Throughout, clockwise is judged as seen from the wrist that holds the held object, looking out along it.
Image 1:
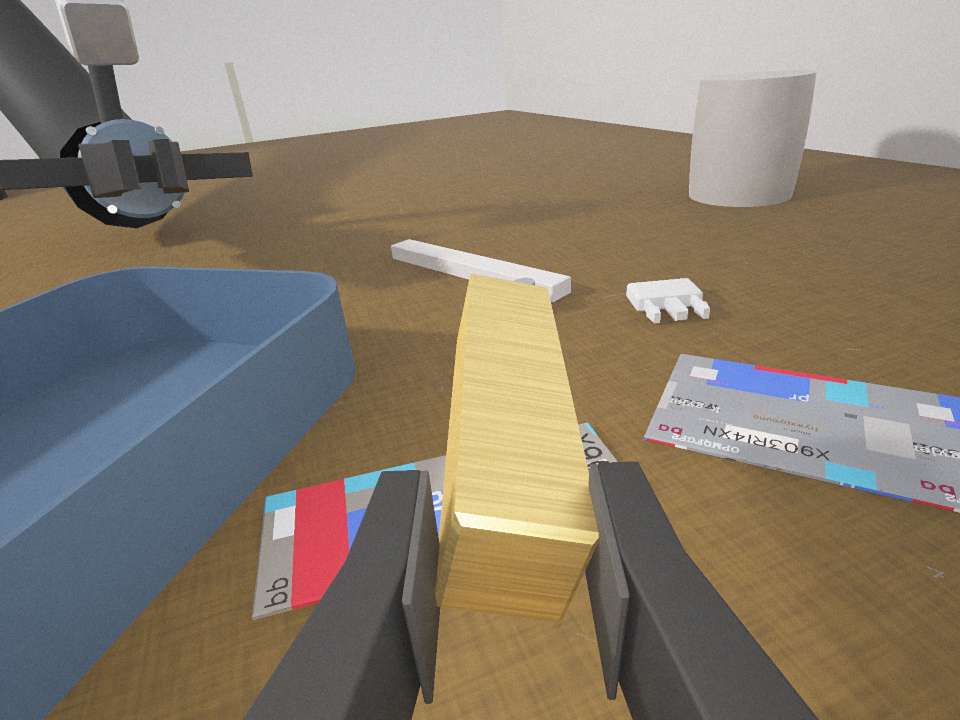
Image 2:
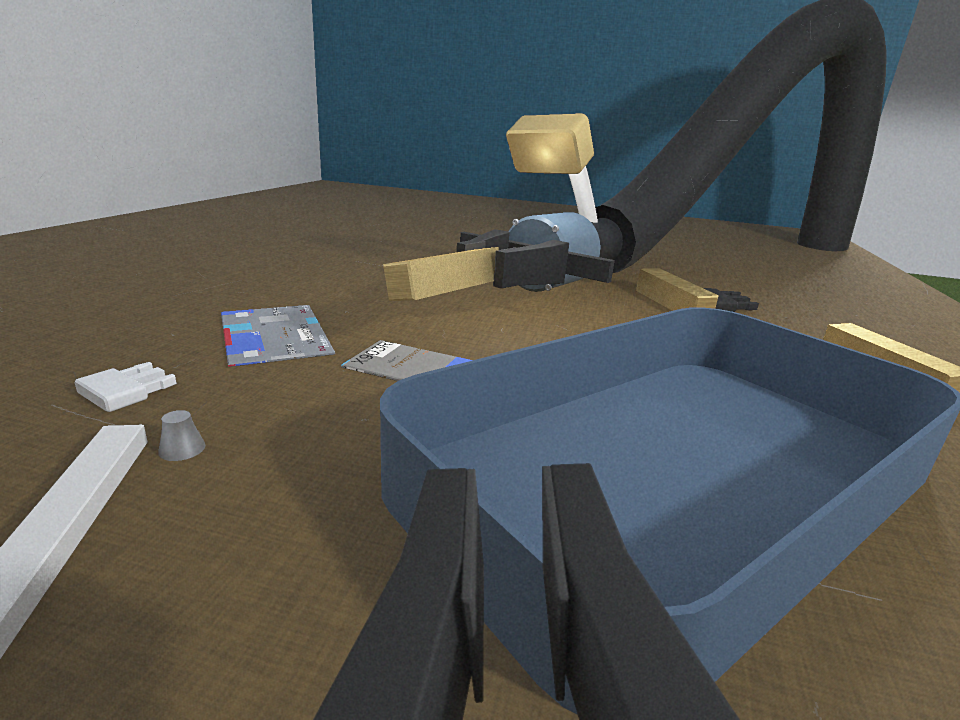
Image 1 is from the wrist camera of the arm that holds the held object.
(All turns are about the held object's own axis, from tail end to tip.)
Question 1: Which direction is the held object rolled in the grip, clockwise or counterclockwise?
clockwise
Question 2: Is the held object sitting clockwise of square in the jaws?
yes
